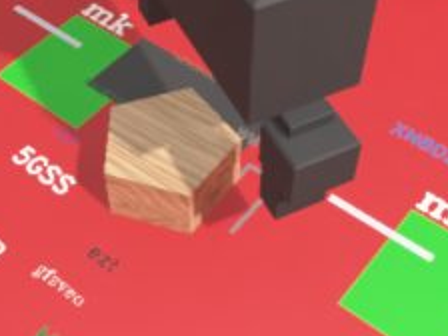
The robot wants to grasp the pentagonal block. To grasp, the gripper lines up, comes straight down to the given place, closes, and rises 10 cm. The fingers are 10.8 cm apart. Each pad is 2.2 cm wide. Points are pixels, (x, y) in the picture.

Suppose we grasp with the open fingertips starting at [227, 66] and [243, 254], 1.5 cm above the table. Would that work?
No
